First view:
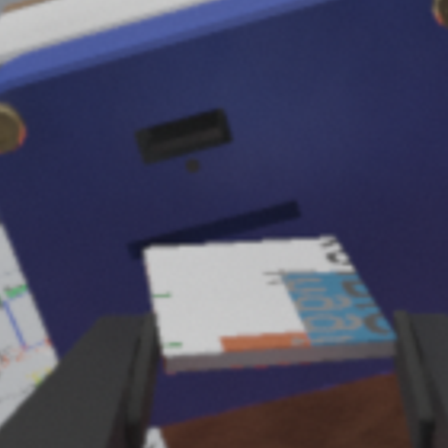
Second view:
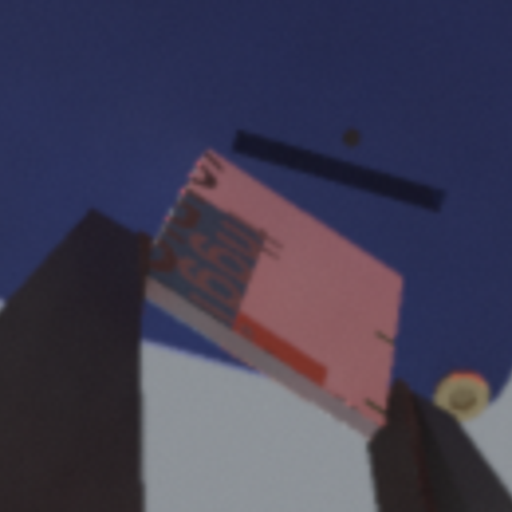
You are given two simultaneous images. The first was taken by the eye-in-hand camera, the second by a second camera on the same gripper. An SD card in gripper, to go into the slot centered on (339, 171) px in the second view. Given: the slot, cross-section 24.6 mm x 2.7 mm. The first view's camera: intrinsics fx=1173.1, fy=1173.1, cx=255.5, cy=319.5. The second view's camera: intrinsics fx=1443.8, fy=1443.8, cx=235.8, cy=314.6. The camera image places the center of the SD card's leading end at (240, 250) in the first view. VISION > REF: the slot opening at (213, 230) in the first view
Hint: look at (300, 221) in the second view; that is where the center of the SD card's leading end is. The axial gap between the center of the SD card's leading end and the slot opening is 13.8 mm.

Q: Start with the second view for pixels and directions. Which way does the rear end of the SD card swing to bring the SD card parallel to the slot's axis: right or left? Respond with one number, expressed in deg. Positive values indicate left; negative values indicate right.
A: -9
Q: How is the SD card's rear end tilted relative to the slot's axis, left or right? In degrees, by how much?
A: Left, 9°
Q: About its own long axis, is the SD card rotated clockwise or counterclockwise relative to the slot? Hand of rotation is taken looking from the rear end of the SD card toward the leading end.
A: Clockwise
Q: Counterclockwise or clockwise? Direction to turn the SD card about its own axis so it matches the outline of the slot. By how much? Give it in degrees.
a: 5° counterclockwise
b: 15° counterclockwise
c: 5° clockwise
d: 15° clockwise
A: b
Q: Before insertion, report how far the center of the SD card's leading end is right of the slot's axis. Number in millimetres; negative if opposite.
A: -5
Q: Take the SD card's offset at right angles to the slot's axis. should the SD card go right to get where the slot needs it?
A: yes
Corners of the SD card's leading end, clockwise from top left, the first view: (145, 248), (333, 237), (333, 253), (146, 264)
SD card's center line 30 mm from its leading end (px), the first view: (278, 348)
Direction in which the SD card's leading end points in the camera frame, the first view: [-0.14, -0.39, 0.91]
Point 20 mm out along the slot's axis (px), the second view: (353, 237)
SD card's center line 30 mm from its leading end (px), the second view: (259, 346)
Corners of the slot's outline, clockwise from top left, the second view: (237, 128), (447, 191), (438, 213), (230, 151)
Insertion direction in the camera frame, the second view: [0.00, -0.41, 0.91]
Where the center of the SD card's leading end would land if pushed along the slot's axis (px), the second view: (294, 177)
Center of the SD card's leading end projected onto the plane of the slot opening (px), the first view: (240, 208)
